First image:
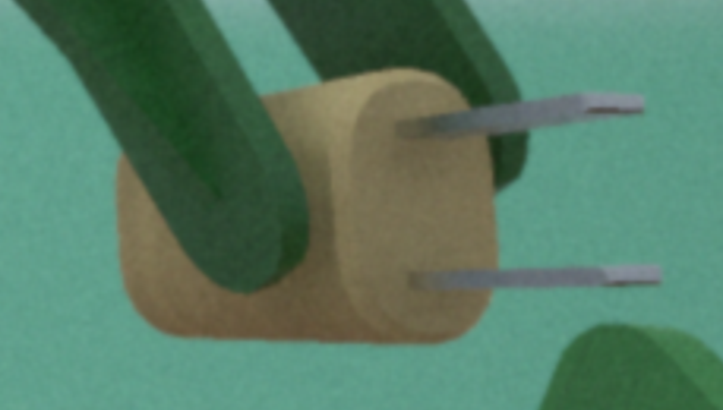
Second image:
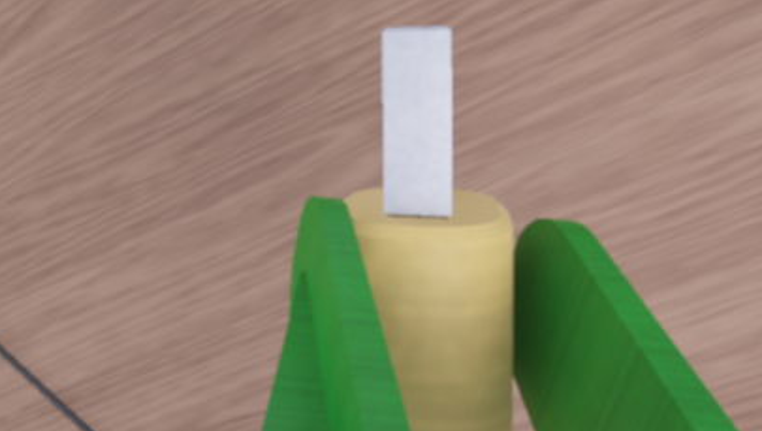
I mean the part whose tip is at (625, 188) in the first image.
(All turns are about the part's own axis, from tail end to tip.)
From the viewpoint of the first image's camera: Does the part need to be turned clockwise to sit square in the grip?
No
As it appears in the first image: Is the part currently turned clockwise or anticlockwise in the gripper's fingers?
Clockwise
